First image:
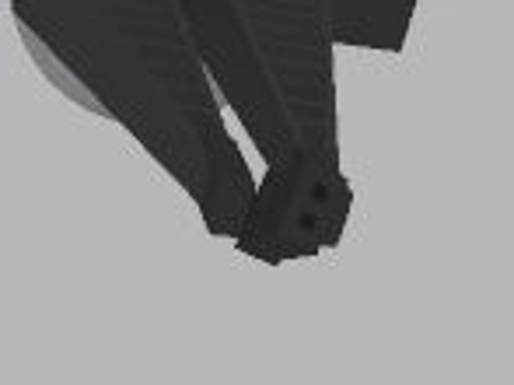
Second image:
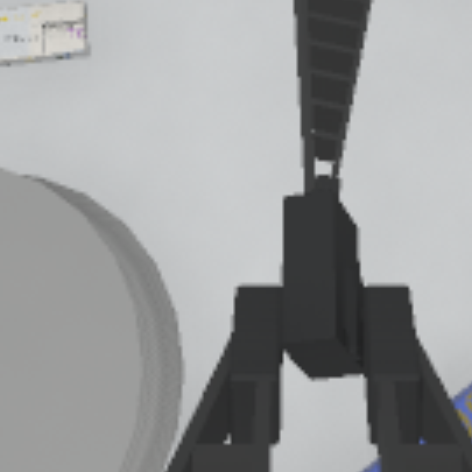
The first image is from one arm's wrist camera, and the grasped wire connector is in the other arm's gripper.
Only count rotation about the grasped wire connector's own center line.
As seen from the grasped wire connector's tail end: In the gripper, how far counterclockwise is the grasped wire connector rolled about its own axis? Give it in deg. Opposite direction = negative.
18
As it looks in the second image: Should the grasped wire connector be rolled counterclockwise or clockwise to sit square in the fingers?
Clockwise
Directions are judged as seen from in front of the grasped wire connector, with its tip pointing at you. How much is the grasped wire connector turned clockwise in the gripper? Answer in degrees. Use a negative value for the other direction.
18
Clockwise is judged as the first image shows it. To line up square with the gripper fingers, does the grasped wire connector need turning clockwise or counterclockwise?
Counterclockwise
